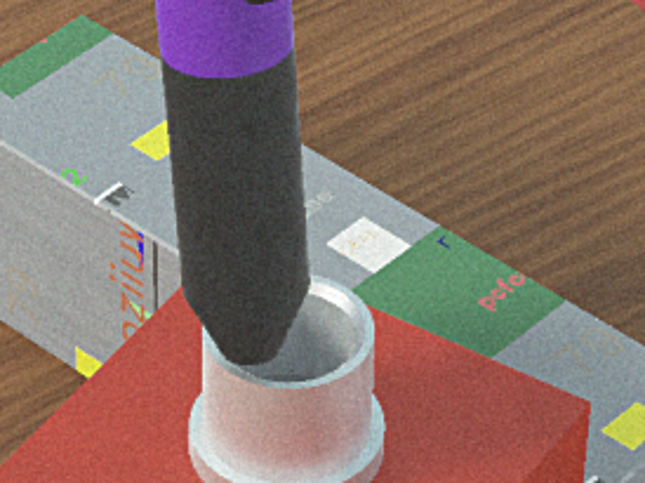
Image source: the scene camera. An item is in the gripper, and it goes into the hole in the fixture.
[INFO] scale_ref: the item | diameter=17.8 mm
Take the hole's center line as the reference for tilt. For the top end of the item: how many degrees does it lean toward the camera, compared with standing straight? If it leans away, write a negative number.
-8°
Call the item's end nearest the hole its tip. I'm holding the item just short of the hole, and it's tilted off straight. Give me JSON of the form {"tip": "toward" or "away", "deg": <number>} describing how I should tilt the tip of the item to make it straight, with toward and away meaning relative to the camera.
{"tip": "away", "deg": 8}
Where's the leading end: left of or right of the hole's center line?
left
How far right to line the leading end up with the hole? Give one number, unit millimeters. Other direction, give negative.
5
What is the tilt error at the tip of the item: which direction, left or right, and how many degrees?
Right, 4°
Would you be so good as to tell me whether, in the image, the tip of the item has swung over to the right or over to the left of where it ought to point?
It has swung 4° over to the right.
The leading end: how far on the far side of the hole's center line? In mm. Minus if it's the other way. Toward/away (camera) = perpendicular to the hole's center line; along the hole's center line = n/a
-7
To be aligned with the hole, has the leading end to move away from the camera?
yes
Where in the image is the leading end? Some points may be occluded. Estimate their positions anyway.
[251, 348]
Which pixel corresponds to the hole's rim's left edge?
[220, 329]
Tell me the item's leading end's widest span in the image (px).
60 px
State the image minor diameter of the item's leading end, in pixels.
34 px
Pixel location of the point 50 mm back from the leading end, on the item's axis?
[226, 35]
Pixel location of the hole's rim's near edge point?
[288, 376]
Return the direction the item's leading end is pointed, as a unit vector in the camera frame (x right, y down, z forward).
[0.08, 0.78, 0.62]
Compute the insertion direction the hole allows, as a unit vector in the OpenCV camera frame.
[0.01, 0.68, 0.73]
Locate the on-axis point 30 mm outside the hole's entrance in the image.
[291, 166]
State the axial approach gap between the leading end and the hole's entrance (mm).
3 mm
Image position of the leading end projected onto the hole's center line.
[288, 315]
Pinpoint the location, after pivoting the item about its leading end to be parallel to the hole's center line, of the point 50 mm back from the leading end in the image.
[253, 65]
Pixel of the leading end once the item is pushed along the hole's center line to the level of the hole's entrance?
[251, 362]
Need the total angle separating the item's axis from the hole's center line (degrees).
9 degrees
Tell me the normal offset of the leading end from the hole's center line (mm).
9 mm
